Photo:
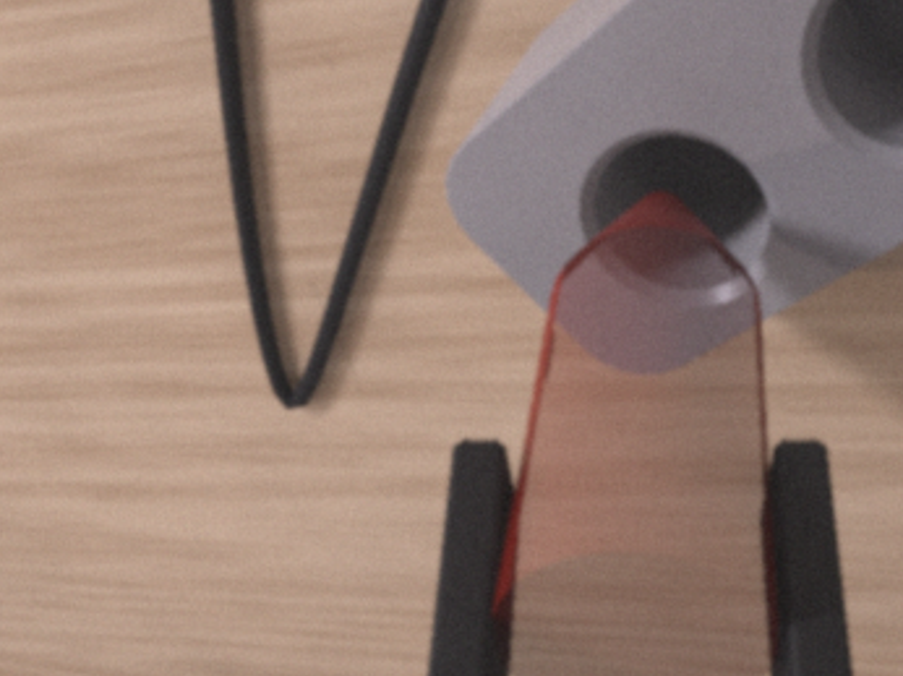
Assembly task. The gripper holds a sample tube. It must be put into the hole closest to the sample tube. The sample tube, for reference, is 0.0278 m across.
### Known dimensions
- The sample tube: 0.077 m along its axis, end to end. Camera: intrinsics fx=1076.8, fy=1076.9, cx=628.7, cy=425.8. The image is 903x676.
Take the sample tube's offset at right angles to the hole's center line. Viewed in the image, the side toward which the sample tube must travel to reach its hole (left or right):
Right

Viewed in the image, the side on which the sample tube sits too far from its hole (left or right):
Left

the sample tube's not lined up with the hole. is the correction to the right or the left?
to the right

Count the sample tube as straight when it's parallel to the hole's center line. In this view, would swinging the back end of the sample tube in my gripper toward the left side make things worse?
No

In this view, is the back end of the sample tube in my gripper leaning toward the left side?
No

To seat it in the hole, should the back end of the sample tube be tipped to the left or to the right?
left

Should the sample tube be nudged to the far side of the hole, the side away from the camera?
Yes

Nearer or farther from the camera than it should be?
nearer
